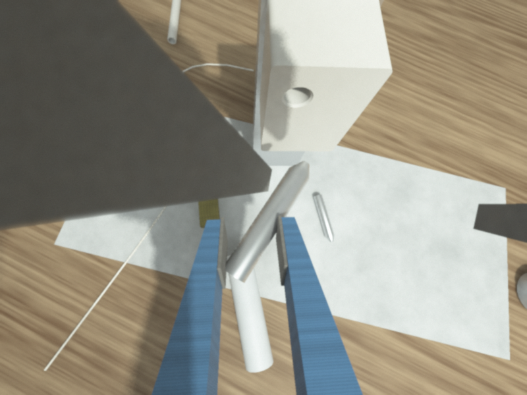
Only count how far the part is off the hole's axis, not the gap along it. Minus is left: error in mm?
1.6 mm

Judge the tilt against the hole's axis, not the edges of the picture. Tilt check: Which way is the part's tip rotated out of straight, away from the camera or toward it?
The tip is rotated 10° away from the camera.

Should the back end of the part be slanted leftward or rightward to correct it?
It should be slanted rightward.
